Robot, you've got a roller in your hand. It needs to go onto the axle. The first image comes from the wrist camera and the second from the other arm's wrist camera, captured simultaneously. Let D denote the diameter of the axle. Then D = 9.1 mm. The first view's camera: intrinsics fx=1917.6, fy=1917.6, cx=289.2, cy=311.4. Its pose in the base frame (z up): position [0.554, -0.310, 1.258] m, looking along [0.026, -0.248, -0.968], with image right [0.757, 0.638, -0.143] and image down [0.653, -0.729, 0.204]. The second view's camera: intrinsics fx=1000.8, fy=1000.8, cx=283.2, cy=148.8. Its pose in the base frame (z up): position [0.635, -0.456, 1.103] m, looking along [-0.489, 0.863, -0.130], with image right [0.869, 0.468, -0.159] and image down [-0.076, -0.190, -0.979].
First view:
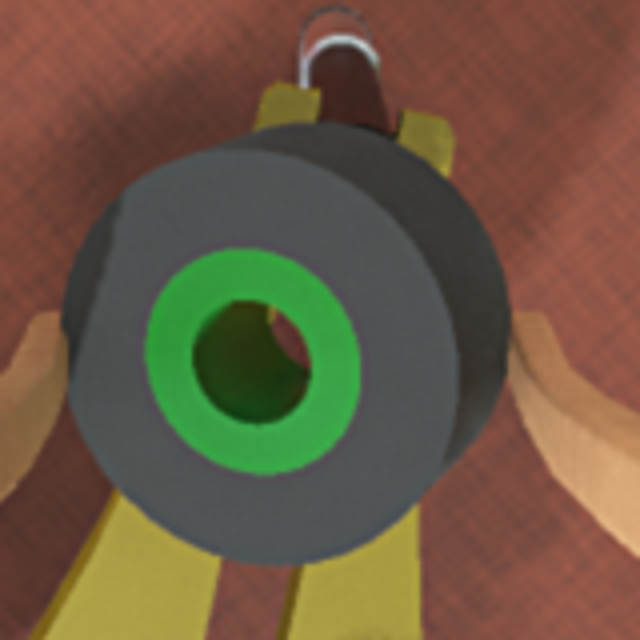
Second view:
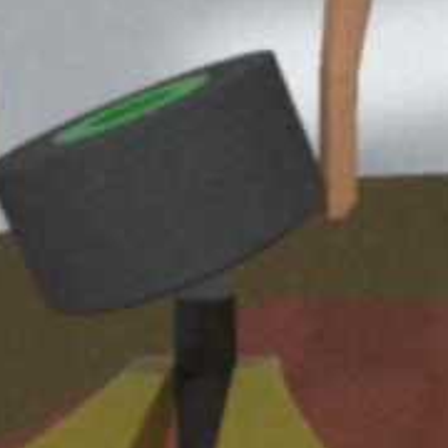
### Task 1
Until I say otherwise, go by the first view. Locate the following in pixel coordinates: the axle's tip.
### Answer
[356, 168]
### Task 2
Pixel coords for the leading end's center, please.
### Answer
[323, 315]
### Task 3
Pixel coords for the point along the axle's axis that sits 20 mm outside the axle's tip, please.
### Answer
[364, 212]
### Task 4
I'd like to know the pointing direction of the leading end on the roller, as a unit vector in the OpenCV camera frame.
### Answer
[0.36, -0.22, 0.90]
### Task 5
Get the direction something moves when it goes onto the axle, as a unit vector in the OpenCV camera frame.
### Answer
[0.00, -0.27, 0.96]
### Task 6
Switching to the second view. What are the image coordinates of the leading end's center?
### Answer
[188, 242]
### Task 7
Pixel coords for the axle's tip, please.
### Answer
[204, 290]
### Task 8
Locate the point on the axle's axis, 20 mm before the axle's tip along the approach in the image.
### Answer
[202, 151]
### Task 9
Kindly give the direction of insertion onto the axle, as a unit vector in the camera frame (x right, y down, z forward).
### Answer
[0.01, 0.99, 0.17]
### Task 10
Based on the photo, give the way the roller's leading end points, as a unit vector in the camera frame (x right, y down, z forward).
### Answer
[0.37, 0.91, 0.20]
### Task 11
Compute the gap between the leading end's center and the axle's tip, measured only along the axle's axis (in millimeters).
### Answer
10.4 mm
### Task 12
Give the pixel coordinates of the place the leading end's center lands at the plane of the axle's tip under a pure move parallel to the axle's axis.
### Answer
[190, 320]
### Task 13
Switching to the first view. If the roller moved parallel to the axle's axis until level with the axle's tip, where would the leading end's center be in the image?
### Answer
[322, 287]
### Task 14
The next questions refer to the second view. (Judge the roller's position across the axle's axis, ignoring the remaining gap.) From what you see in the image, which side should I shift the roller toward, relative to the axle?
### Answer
The right
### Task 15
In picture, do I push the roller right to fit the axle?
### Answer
Yes
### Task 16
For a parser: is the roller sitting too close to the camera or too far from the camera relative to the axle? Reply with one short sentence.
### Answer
It is too close to the camera.
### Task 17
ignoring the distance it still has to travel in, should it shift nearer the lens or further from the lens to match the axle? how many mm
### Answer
further from the lens, 12.8 mm
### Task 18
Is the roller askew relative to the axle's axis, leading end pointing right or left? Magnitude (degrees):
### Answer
Right, 21°
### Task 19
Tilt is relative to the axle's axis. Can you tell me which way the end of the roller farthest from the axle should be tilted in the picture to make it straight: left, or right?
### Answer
Right
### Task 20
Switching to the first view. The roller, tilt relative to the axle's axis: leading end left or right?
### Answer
Right
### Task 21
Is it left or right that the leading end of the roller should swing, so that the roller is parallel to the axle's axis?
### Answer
Left
